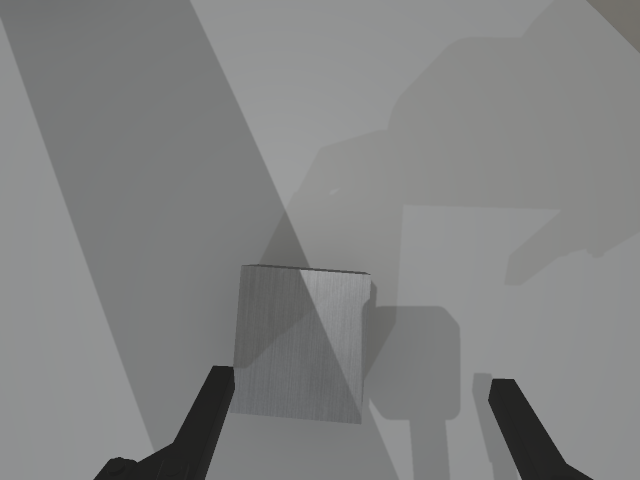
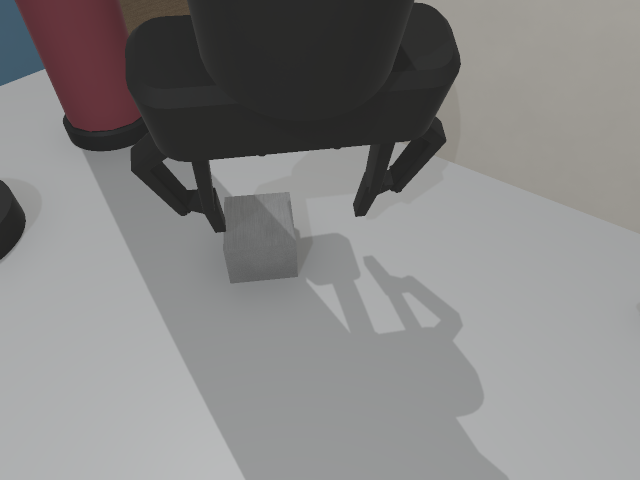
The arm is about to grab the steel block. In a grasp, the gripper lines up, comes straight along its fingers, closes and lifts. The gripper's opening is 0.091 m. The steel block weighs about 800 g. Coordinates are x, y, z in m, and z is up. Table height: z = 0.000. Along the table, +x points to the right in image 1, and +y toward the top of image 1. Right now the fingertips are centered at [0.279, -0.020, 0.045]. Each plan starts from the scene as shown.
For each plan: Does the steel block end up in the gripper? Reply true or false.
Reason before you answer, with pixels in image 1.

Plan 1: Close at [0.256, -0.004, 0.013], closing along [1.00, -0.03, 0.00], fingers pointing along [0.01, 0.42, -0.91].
Open fingertips: [200, 322] and [408, 330]
Their height above the table: 0.013 m
Way in: clear.
The fingers overlap it by 0.028 m from their tips.
Width at the pads: 0.050 m
Once gripped, the pads press on it head-on.
Weight: about 800 g
Center of mass: [304, 335]
The pads can hold that.
Answer: true

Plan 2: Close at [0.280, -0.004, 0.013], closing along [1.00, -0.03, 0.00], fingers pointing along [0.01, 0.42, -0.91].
Open fingertips: [253, 322] and [463, 331]
Their height above the table: 0.013 m
Way in: a finger hits the steel block at [232, 375].
Answer: false
